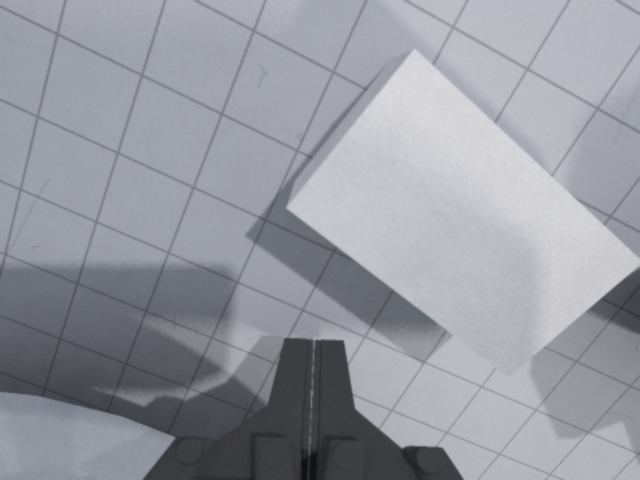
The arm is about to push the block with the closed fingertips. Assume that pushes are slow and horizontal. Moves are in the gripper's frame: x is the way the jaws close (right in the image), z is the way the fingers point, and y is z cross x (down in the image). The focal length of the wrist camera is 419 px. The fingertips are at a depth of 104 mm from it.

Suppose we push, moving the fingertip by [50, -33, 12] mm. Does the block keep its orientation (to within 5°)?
No
